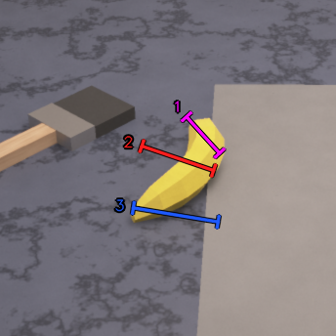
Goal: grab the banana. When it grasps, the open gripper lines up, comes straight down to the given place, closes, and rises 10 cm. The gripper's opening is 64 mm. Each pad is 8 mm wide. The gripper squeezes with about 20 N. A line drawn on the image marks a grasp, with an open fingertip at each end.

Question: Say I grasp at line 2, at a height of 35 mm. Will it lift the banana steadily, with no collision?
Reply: No.
